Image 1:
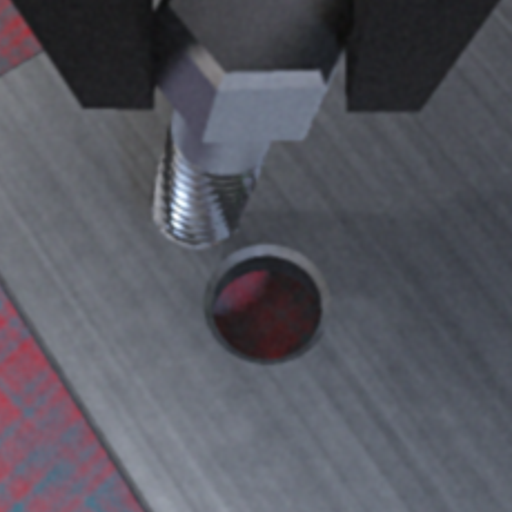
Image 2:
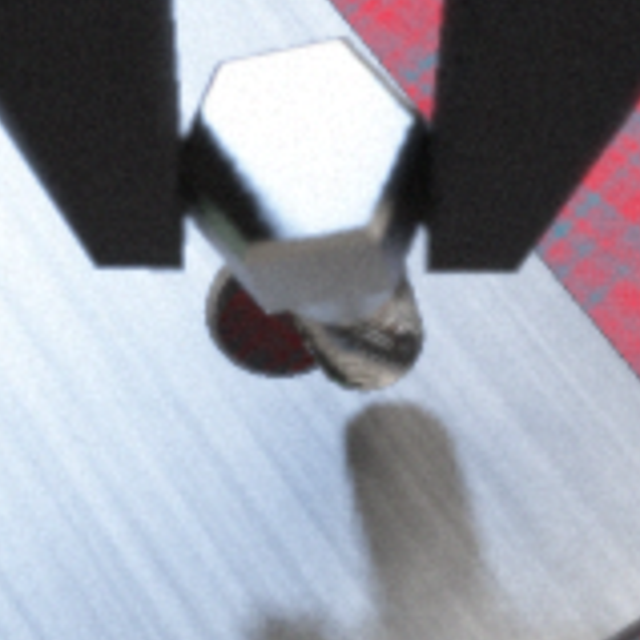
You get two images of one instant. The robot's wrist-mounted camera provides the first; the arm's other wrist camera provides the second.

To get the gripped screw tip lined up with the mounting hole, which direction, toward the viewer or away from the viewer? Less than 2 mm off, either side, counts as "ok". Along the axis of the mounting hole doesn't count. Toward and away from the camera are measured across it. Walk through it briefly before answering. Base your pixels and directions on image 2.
Image 2: lower end at [367, 338], mounting hole at [279, 309]
Image 1: lower end at [196, 208], mounting hole at [267, 303]
Let g be the gap along the axis, d the offset away from image 2's camera, and s the offset to the right in image 2
s ≈ 6.2 mm
In image 2 it looks -2.1 mm out along the axis: 0.42 g + 0.9 d - 0.05 s = -2.1
In image 1 it looks 7.6 mm out along the axis: 0.34 g - 0.94 d - 0.02 s = 7.6
Solving: g = 7.5 mm, d = -5.5 mm
Answer: away

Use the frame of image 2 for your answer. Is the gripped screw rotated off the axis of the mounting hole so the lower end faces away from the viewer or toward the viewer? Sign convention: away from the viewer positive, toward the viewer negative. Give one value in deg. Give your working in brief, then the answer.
Lower end at [367, 338]
30 mm back along its center line: [295, 148]
If it were straight, that would be at [387, 109]
The difference has a component of 36.4 px toward the viewer
At about 16.12 px/mm, that's 36.4 / 16.12 = 2.3 mm
Its rear end leans asin(2.3 / 30) = 4° that way, so its lower end points away from the viewer
Answer: 4

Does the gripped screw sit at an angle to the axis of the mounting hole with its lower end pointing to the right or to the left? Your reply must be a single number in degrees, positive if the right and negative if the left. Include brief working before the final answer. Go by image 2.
Lower end at [367, 338]
30 mm back along its center line: [295, 148]
If it were straight, that would be at [387, 109]
The difference has a component of 90.5 px to the left
At about 18.69 px/mm, that's 90.5 / 18.69 = 4.8 mm
Its rear end leans asin(4.8 / 30) = 9° that way, so its lower end points to the right
Answer: 9
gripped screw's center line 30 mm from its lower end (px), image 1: [259, 8]
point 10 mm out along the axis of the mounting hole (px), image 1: [269, 262]
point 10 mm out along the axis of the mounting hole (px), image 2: [278, 246]
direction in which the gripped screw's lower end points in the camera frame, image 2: [0.24, 0.35, 0.91]
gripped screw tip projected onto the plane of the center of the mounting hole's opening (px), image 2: [363, 381]
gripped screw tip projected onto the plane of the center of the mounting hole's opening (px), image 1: [198, 241]
